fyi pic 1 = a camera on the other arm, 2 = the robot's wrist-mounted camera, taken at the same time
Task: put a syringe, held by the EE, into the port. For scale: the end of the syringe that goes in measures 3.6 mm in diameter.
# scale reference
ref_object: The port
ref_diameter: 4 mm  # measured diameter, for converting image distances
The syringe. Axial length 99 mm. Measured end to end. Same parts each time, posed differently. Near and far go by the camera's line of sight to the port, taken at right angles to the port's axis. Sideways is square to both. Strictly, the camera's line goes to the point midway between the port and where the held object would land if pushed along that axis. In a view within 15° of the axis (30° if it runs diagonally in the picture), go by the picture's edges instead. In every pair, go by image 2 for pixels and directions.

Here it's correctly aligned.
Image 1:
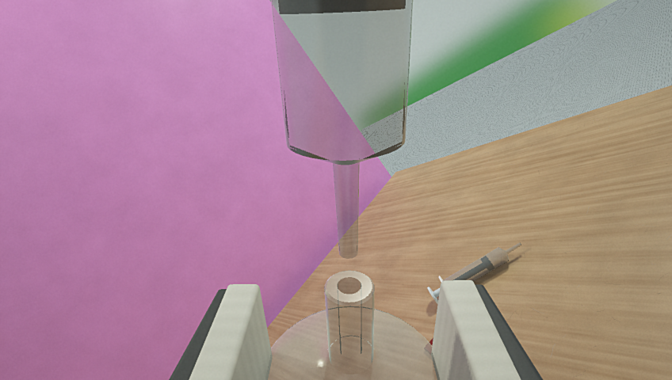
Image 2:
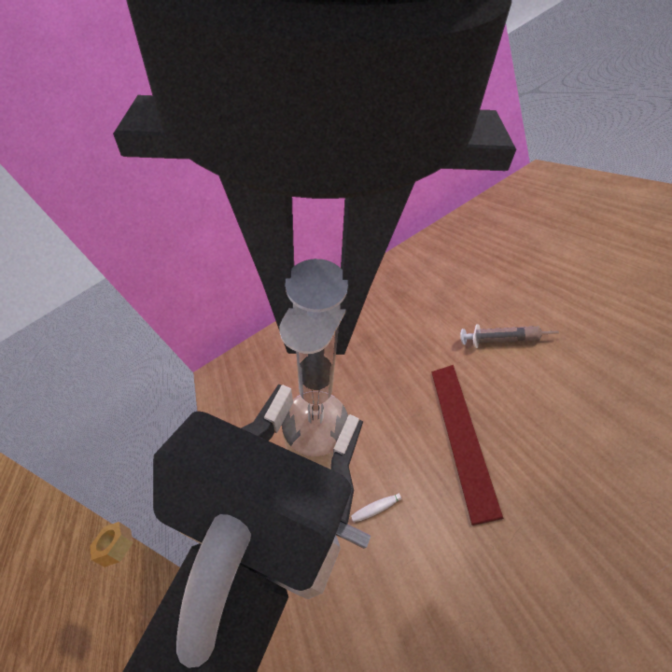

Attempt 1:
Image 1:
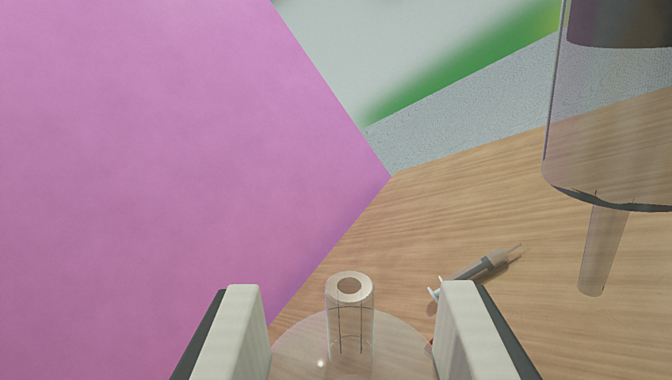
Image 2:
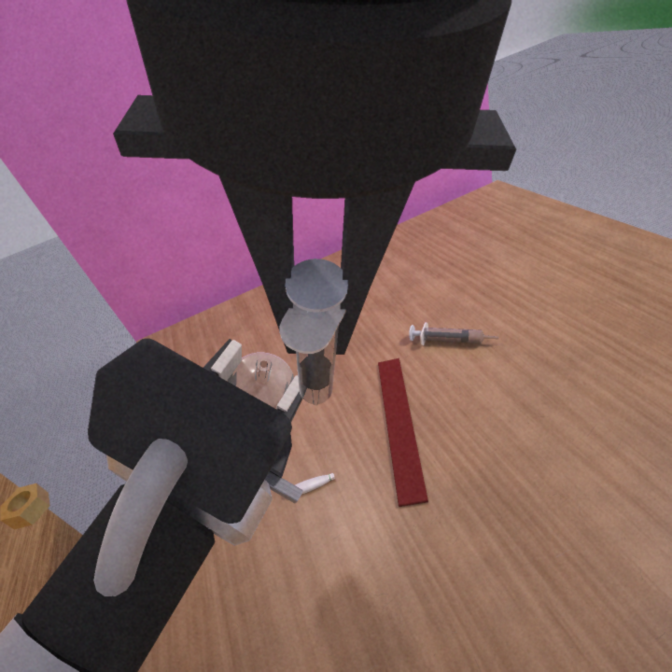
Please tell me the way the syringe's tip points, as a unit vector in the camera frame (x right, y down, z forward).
[-0.04, 0.49, 0.87]

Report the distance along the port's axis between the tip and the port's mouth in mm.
4.3 mm

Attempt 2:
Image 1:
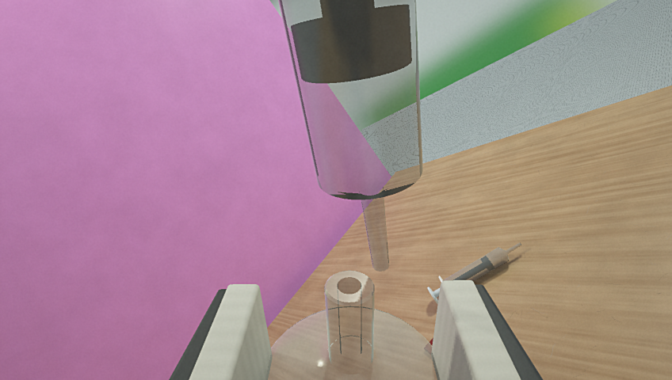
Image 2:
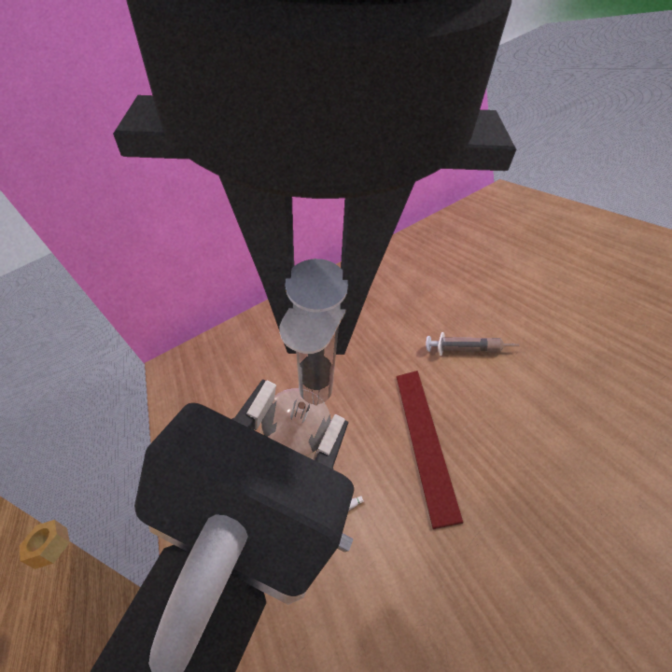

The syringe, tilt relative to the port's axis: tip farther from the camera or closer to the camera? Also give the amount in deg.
2.4° farther

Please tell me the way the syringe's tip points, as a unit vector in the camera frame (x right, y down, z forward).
[-0.04, 0.49, 0.87]

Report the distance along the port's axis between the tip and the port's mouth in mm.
0.5 mm

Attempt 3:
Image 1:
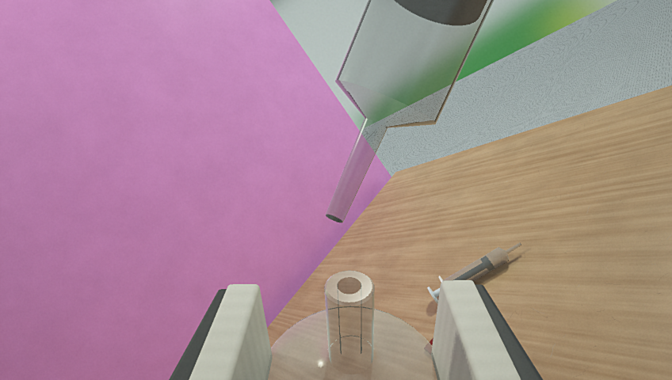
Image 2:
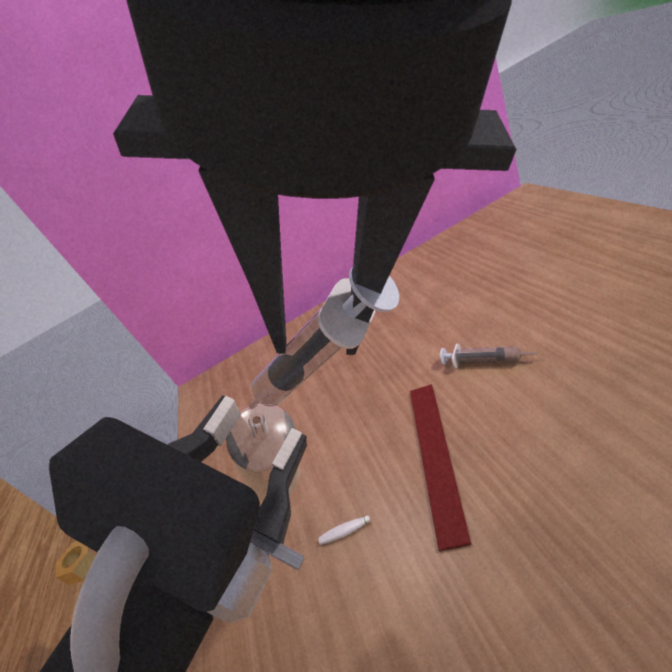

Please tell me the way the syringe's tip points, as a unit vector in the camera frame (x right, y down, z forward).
[-0.53, 0.50, 0.68]

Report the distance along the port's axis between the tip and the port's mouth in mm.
12.1 mm

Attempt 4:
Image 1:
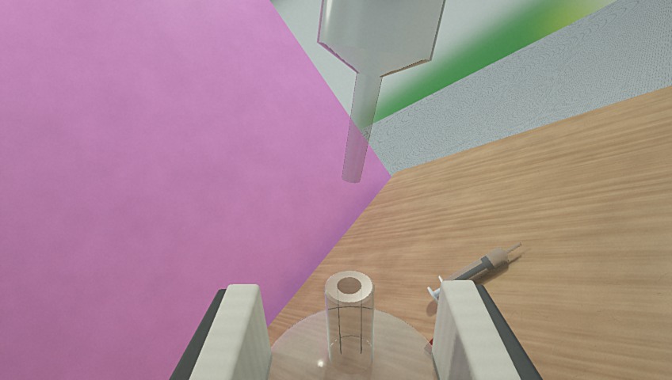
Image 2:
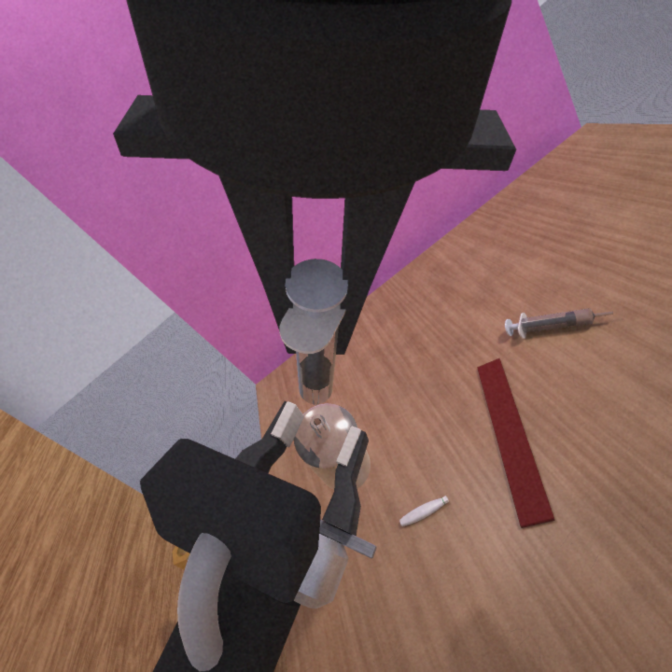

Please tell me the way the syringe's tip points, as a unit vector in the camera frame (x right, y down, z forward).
[-0.04, 0.49, 0.87]

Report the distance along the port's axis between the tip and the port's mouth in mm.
16.9 mm
